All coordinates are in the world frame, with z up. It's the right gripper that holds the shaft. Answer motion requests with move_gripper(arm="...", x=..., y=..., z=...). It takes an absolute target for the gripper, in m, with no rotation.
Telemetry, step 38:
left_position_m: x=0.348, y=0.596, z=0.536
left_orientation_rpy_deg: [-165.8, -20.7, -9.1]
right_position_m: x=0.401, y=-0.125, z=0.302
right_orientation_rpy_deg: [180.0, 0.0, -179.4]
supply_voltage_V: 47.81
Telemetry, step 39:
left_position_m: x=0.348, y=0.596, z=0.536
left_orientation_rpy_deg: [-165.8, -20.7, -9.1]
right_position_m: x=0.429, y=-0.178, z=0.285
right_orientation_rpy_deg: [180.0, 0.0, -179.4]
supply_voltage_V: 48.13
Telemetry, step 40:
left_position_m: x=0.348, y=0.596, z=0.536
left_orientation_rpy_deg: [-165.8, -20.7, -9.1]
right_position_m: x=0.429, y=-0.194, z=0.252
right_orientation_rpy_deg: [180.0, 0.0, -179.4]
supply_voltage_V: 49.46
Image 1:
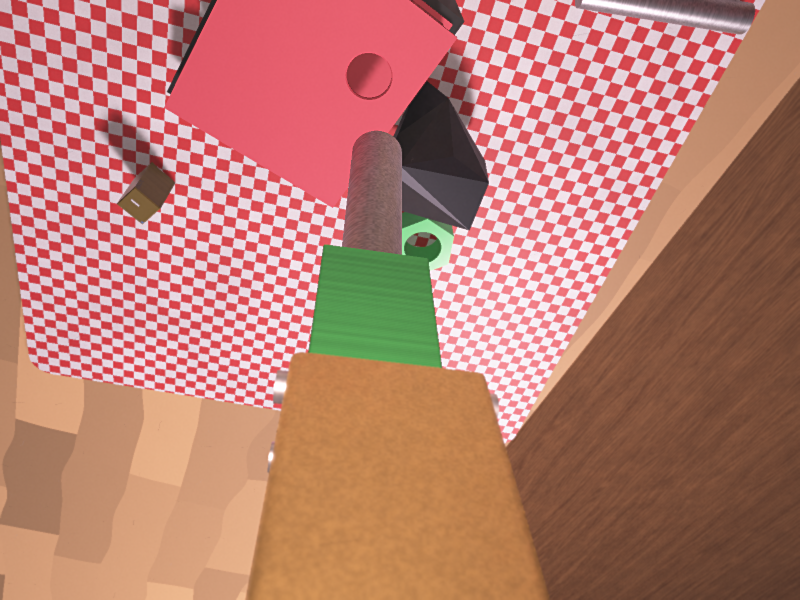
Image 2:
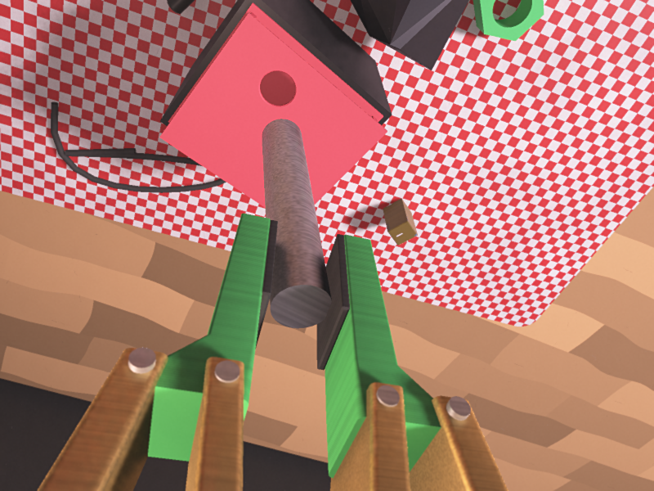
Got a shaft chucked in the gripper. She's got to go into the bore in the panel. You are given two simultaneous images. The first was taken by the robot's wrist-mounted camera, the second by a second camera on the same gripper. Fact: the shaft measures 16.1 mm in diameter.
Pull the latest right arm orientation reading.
[180.0, 0.0, -179.4]
